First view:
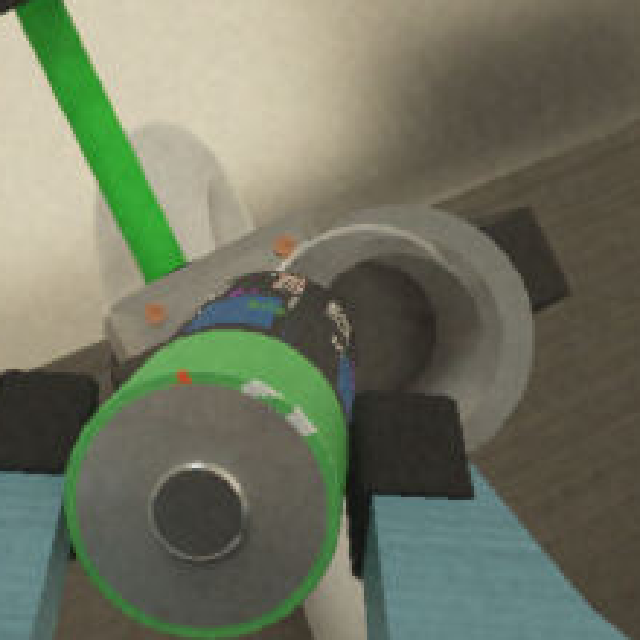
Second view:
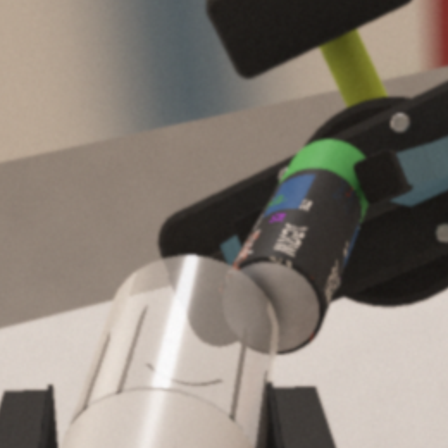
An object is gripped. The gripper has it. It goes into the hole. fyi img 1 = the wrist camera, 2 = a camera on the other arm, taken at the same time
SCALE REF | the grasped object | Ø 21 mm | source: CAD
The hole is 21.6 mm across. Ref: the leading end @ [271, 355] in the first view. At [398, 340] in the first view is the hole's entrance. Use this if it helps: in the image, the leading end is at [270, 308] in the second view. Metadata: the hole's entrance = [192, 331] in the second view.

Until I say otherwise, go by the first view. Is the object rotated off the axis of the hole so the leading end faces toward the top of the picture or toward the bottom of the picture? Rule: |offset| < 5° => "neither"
Up
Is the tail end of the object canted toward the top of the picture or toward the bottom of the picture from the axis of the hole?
Down
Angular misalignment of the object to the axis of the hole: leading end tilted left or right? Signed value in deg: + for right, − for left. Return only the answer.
6
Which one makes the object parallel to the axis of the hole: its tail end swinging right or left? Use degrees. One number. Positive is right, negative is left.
6
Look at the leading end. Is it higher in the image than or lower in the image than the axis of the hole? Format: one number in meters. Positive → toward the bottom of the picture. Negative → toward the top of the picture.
0.002
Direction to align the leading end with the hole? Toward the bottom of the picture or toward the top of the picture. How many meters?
0.002 m up
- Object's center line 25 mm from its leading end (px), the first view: [253, 394]
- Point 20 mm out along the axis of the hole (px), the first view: [419, 346]
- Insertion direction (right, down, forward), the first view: [0.07, -0.10, 0.99]
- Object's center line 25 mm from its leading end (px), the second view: [295, 255]
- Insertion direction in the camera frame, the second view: [-0.13, 0.57, -0.81]
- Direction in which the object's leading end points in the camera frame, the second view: [-0.28, 0.50, -0.82]
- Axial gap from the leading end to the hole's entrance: 0.002 m
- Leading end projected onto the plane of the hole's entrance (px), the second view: [269, 312]
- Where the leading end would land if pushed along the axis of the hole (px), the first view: [271, 355]
